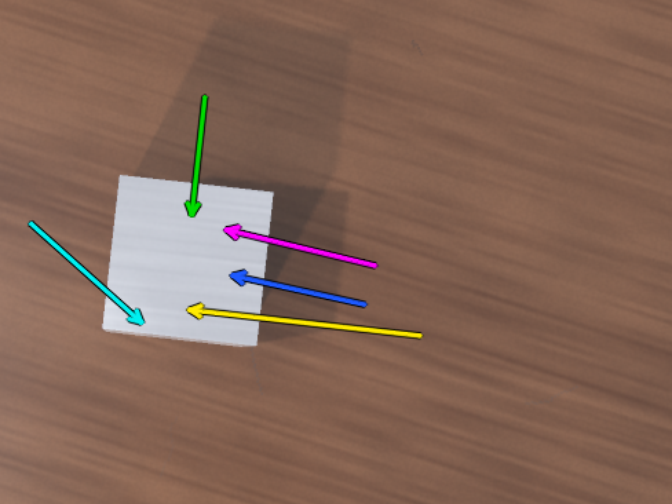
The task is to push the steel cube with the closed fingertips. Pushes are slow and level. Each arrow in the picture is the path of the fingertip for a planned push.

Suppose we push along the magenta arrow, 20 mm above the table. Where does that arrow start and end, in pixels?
From (375, 265) to (226, 229)

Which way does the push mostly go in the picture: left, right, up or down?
left

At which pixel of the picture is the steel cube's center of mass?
(184, 266)

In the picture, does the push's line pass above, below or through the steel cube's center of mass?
Above it

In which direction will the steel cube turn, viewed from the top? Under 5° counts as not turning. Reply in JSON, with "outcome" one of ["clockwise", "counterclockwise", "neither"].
{"outcome": "counterclockwise"}
